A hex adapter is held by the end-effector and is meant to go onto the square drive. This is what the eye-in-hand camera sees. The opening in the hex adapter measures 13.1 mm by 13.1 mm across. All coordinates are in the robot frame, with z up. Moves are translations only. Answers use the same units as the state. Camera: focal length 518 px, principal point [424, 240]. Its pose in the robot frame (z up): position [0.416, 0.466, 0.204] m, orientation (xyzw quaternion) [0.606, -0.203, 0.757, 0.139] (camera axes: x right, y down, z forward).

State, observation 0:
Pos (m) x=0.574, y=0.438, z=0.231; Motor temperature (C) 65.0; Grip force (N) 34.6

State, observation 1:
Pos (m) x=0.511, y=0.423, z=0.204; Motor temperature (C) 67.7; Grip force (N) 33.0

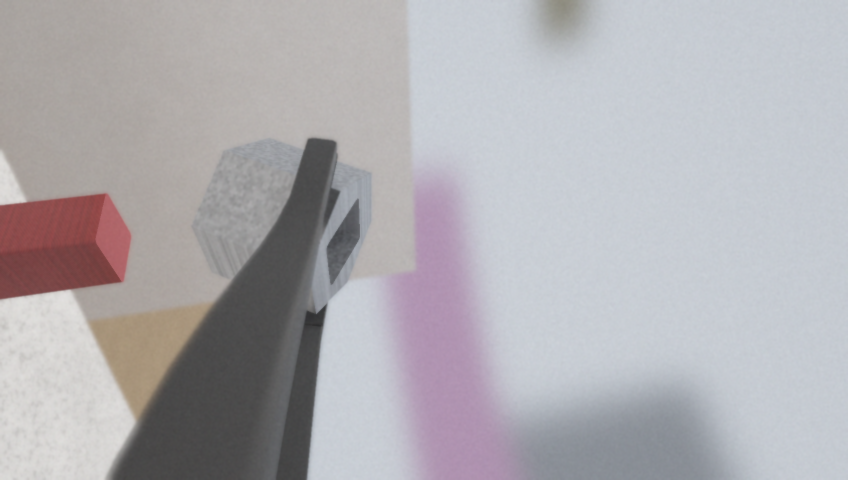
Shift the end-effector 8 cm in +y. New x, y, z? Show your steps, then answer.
Now at x=0.511, y=0.423, z=0.204
Move by x=0.000, y=0.080, z=0.000
x: 0.511 + 0.000 = 0.511
y: 0.423 + 0.080 = 0.503
z: 0.204 + 0.000 = 0.204
So: x=0.511, y=0.503, z=0.204
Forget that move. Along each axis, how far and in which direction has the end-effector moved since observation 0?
x=-0.063, y=-0.015, z=-0.027
